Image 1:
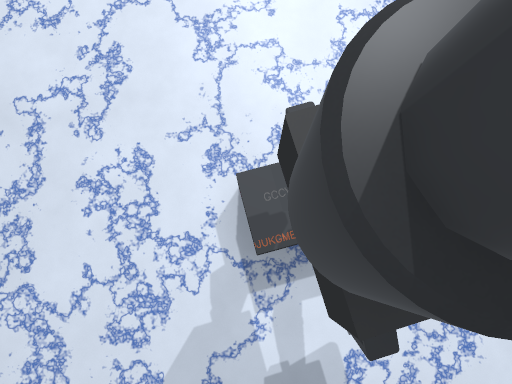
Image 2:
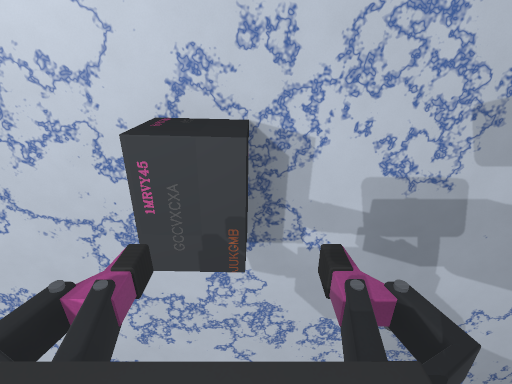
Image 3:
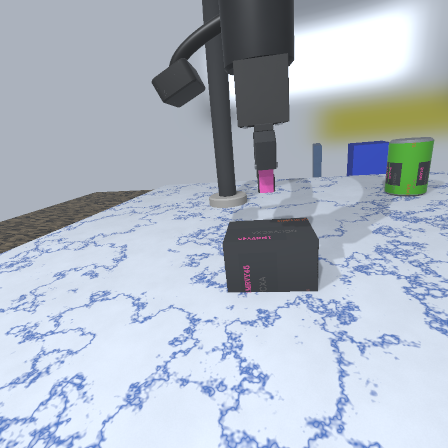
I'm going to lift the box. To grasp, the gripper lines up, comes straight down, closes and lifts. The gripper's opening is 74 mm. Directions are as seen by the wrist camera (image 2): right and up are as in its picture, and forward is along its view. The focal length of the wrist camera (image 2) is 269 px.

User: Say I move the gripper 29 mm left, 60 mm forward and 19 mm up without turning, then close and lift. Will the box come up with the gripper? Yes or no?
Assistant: Yes

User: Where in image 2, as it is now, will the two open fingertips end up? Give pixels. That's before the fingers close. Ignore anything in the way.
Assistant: [142, 208] and [253, 208]

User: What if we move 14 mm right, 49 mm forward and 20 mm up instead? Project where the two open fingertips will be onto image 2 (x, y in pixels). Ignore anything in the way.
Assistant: [204, 207] and [322, 207]
